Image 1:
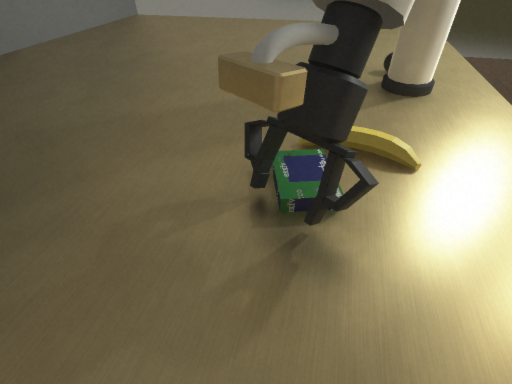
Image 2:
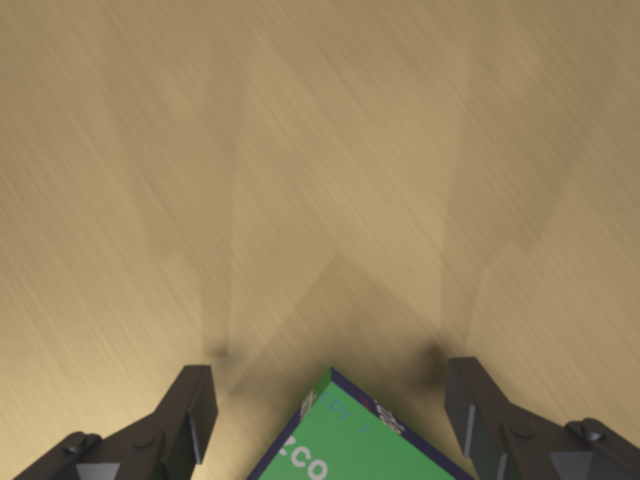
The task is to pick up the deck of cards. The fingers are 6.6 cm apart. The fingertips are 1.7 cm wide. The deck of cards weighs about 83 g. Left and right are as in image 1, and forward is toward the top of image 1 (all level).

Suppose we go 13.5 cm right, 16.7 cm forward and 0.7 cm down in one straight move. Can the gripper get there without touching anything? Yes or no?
No
